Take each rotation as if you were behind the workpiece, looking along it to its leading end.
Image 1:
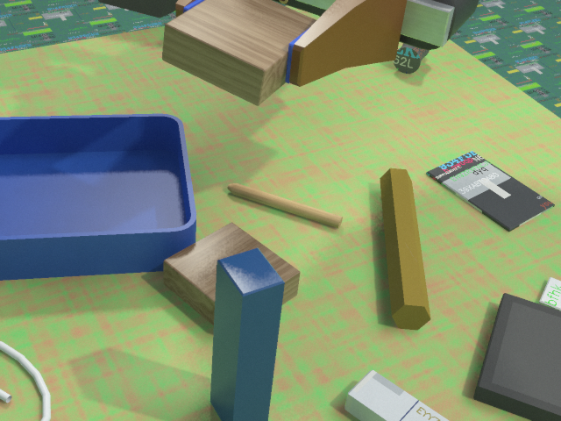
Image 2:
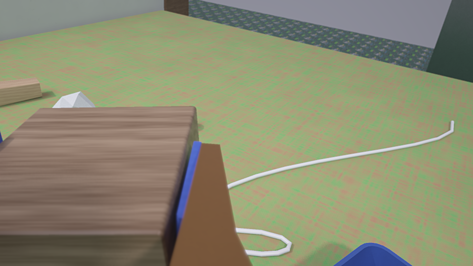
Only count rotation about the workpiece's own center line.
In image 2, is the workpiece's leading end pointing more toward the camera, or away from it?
Away

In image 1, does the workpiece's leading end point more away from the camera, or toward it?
Toward

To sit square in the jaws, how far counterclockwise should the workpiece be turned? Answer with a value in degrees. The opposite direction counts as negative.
-5.8
